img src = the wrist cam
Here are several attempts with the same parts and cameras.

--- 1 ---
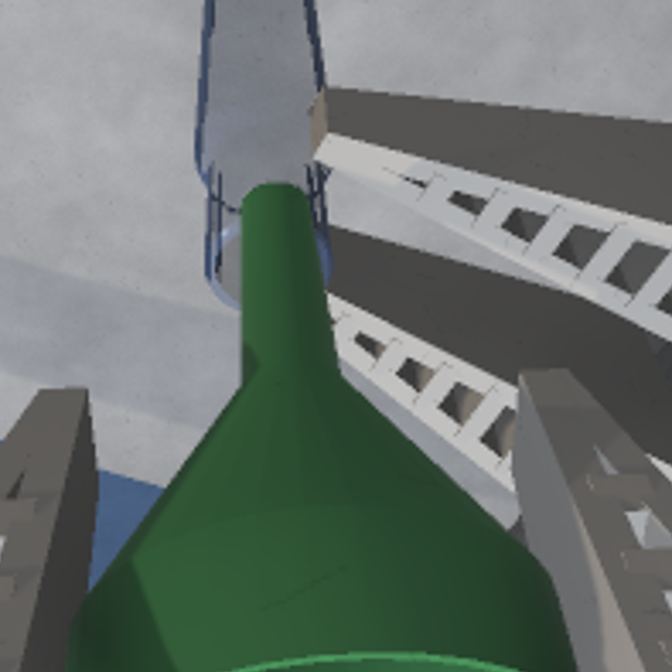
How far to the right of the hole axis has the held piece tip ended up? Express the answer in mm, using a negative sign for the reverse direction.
1.1
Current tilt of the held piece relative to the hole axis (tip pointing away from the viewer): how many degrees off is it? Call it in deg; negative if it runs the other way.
-9
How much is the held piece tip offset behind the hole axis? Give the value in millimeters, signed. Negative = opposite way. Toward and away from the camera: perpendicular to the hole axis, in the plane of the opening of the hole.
-9.8

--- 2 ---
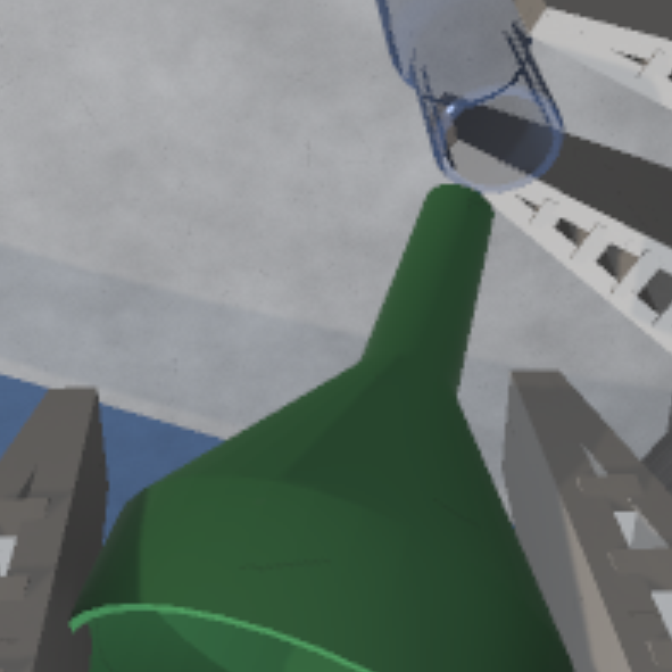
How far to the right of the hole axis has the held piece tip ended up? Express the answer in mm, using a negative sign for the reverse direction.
-6.9
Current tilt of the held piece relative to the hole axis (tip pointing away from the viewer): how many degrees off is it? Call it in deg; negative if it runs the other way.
-1
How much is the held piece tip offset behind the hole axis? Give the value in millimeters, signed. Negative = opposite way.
2.9

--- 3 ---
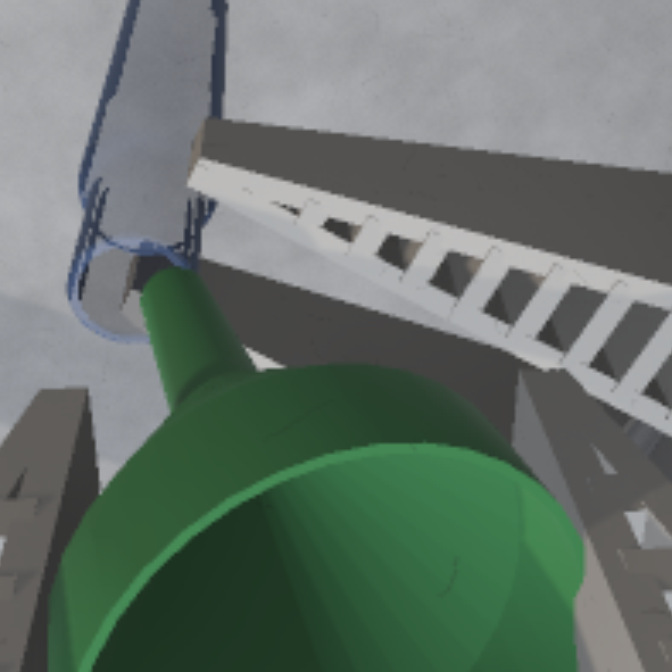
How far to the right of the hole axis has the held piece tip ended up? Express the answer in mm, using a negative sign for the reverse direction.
5.1
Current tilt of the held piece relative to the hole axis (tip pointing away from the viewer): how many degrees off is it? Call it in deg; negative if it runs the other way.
9

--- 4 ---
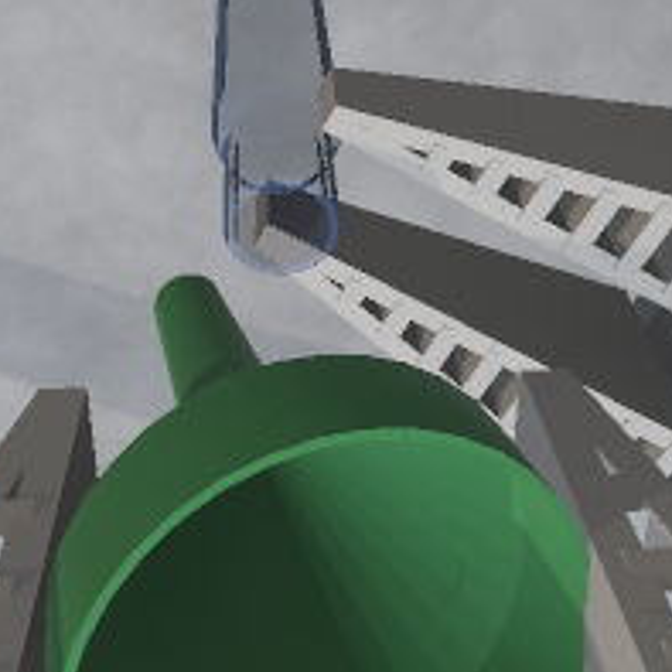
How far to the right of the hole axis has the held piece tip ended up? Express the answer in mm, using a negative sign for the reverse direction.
-11.9
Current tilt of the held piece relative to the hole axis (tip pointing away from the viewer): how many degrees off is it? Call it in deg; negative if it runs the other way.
13
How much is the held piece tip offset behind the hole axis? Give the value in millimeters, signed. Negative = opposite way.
0.7

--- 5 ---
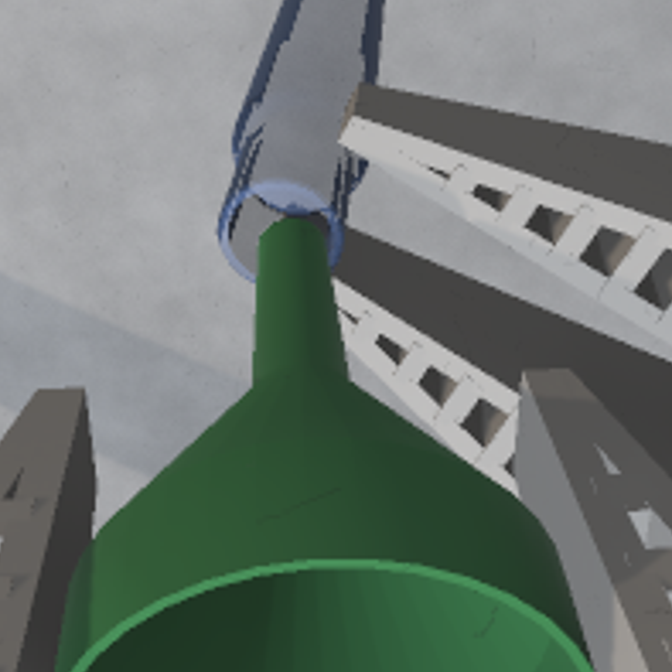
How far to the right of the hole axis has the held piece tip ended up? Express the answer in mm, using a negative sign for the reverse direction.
1.7
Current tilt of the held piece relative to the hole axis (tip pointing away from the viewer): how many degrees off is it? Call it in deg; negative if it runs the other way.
-4
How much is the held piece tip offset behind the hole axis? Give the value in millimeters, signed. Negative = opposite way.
-1.1

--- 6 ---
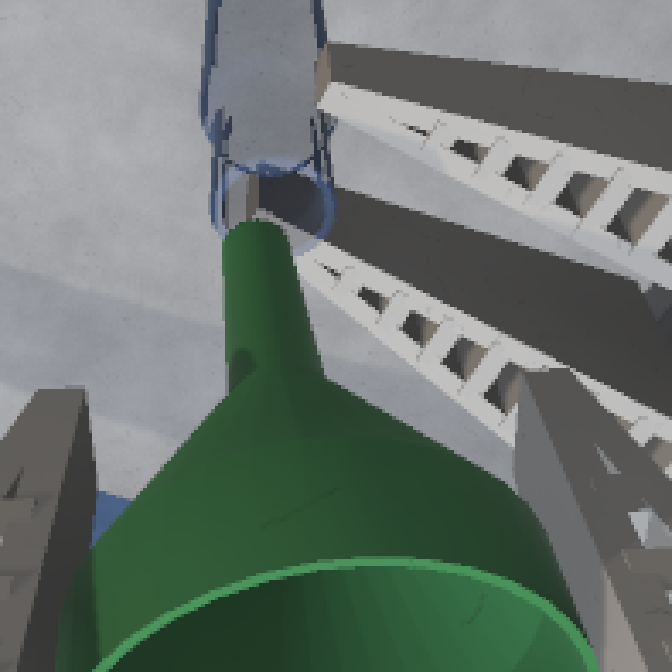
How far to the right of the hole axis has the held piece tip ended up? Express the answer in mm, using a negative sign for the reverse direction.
-2.4
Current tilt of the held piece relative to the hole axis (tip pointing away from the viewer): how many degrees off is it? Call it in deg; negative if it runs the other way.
0
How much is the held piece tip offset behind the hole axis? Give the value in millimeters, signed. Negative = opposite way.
1.3

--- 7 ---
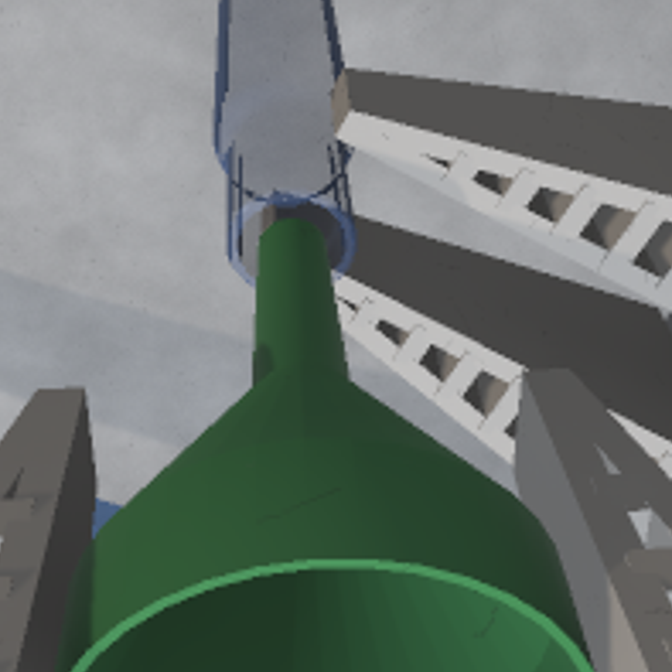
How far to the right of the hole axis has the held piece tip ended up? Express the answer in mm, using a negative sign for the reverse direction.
0.0
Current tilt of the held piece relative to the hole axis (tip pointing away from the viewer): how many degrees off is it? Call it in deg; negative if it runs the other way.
0
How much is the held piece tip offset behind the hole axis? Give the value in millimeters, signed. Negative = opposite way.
0.0

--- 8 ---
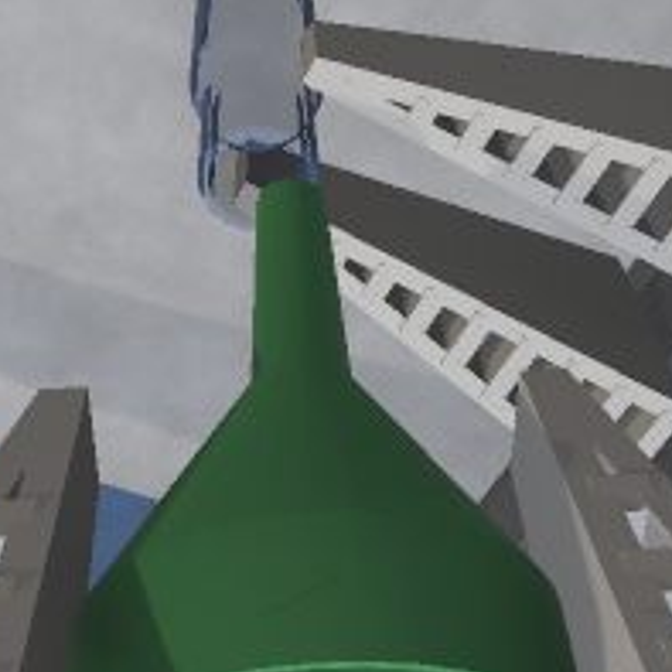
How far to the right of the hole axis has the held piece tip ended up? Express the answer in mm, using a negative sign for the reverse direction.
3.8
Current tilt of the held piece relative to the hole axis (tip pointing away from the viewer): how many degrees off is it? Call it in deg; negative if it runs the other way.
-11
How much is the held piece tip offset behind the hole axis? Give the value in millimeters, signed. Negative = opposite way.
-3.7
